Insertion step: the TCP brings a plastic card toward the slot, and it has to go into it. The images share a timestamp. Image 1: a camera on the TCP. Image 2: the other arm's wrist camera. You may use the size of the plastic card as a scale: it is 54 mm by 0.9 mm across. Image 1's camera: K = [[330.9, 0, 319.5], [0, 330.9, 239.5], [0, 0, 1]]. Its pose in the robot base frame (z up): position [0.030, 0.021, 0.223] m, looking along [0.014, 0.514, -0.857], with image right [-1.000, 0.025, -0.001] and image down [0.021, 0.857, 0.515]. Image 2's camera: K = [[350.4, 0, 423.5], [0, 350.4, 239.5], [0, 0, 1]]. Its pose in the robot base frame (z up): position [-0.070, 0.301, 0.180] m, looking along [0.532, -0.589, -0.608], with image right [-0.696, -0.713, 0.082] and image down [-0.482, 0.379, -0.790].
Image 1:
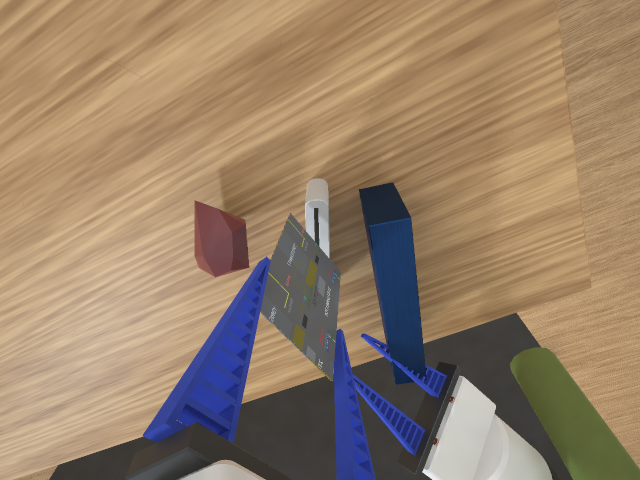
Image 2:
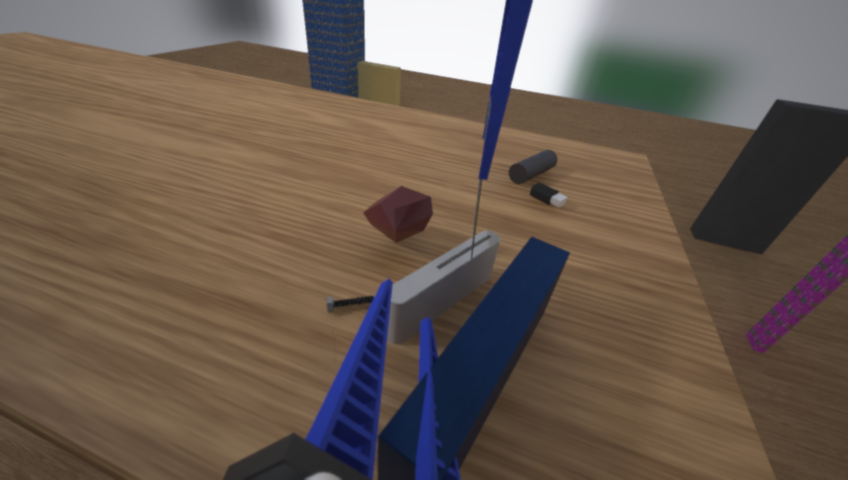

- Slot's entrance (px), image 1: [317, 245]
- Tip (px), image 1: [316, 244]
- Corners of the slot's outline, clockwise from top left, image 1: [313, 208], [318, 208], [320, 277], [316, 277]
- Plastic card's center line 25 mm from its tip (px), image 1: [311, 265]
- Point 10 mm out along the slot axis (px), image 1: [317, 253]
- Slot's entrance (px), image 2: [465, 250]
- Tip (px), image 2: [473, 236]
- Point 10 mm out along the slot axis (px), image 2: [468, 239]
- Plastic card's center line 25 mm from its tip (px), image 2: [477, 204]
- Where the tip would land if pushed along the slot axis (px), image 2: [471, 246]
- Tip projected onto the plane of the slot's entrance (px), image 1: [316, 237]

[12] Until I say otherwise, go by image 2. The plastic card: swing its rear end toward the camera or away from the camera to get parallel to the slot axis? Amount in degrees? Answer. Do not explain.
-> 4° toward

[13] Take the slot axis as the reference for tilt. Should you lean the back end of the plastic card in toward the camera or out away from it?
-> toward

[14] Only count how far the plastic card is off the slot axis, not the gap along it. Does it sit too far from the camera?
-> Yes.

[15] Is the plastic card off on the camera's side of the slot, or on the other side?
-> the other side

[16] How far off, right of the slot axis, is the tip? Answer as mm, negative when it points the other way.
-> 3.1

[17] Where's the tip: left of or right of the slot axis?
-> Right

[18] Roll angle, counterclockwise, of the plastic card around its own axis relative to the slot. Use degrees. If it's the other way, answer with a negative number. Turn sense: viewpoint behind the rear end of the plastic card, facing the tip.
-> 36

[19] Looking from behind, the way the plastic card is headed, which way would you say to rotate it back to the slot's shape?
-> Clockwise.

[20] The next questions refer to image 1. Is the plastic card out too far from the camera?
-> No
